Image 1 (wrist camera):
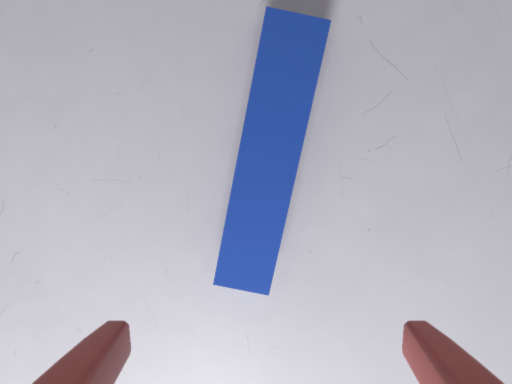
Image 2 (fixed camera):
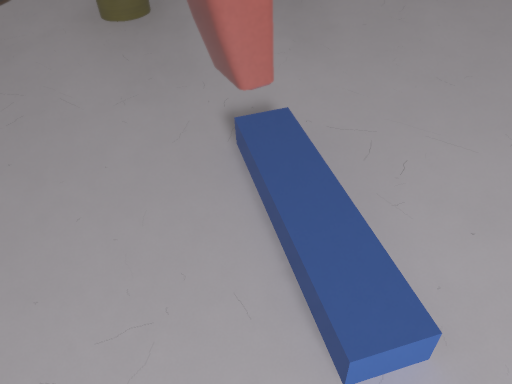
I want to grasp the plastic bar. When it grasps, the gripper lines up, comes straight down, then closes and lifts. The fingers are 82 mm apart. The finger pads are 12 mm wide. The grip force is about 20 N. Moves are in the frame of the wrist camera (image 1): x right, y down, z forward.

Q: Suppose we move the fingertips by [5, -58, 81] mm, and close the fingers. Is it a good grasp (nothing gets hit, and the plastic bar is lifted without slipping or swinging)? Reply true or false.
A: true
